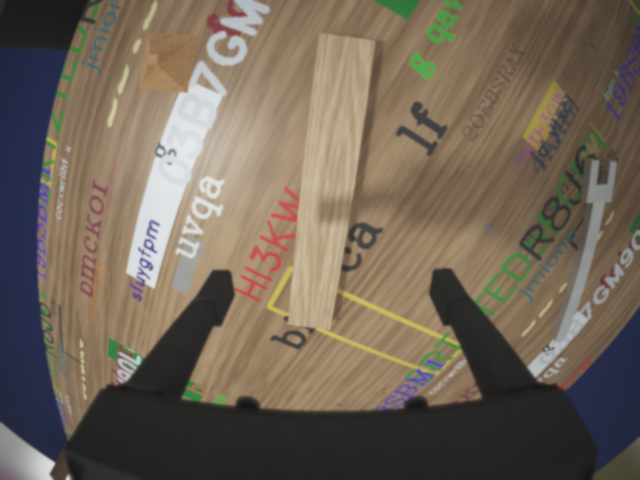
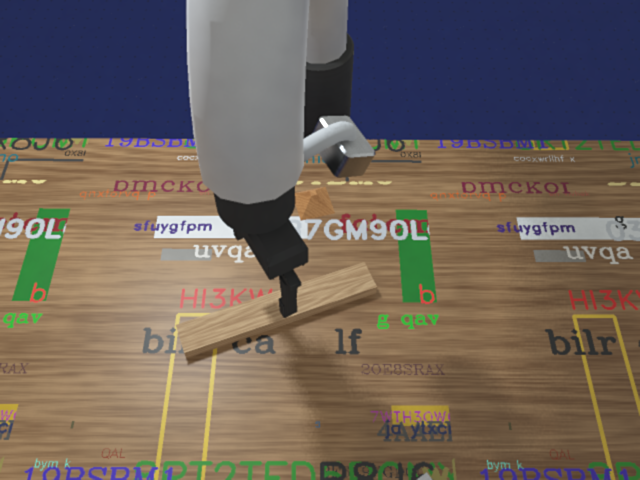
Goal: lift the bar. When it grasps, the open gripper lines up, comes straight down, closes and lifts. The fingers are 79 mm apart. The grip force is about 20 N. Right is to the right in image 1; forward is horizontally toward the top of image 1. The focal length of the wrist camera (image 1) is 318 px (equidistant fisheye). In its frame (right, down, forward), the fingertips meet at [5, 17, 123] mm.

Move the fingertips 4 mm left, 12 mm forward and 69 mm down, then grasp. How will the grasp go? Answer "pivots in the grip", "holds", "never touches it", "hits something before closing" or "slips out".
never touches it
